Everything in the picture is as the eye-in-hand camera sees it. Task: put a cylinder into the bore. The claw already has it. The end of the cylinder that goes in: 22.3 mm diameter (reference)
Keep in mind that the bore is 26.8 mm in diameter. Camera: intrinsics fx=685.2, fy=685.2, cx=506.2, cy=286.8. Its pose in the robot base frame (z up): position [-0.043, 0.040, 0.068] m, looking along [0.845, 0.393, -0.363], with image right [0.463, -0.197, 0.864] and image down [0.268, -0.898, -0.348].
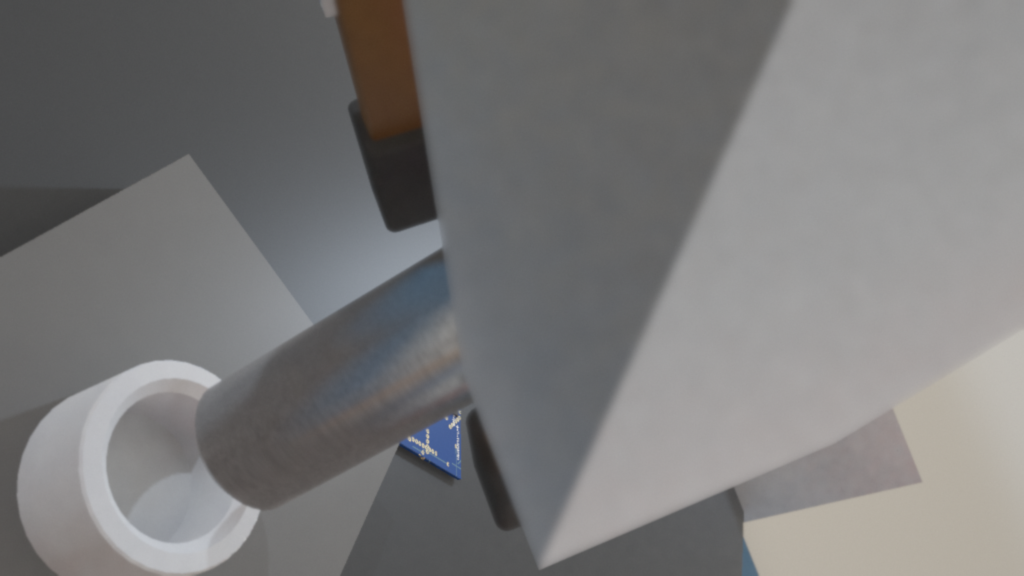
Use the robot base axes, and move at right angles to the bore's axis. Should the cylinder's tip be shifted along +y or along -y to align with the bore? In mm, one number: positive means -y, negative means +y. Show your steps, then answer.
Move down in the image ≈ -1.2 mm, along [0.34, -0.94, 0.00]
Move farther from the camera ≈ 4.0 mm, along [0.94, 0.34, 0.00]
y: -1.2 × -0.94 + 4.0 × 0.34 = 2.5 mm
Answer: -2.5
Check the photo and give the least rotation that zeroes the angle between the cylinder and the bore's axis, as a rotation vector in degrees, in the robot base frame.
[11, -5, 0]
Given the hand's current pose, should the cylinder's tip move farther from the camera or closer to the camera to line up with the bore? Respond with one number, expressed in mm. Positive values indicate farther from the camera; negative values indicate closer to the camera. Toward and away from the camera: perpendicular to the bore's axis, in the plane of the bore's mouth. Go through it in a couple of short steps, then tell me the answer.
Tip at (241, 449), bore at (185, 461)
Gap along the axis ≈ 17.0 mm
Pushed straight in, it lands at (169, 475)
Its miss has a component of 20.0 px closer to the camera
Scale that way ≈ 4.98 px/mm
Offset = 20.0 / 4.98 = 4.0 mm
Answer: +4.0
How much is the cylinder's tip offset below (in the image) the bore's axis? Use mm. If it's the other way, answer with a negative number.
+1.2
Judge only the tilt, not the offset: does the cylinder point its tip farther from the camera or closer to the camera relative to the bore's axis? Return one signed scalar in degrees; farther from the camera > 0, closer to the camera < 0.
-8
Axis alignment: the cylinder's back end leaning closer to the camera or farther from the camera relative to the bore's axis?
Farther
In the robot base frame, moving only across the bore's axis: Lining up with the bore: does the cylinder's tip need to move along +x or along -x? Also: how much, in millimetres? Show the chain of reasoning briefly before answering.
Move down in the image ≈ -1.2 mm, along [0.34, -0.94, 0.00]
Move farther from the camera ≈ 4.0 mm, along [0.94, 0.34, 0.00]
x: -1.2 × 0.34 + 4.0 × 0.94 = 3.4 mm
Answer: +x, 3.4 mm
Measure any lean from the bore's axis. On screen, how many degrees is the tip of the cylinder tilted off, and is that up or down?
8°, down
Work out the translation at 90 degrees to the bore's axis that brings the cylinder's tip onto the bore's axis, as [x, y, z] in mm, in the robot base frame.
[3.4, 2.5, 0.0]
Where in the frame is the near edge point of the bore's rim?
(118, 486)
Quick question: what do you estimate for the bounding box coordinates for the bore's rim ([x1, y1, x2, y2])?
[114, 388, 245, 540]
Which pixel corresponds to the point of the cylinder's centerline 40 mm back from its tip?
(445, 332)
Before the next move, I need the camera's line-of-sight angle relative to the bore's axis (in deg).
41°
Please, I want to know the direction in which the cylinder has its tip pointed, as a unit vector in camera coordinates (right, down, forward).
[-0.85, 0.49, 0.21]
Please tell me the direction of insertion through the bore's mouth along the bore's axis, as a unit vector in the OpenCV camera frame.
[-0.86, 0.35, 0.36]
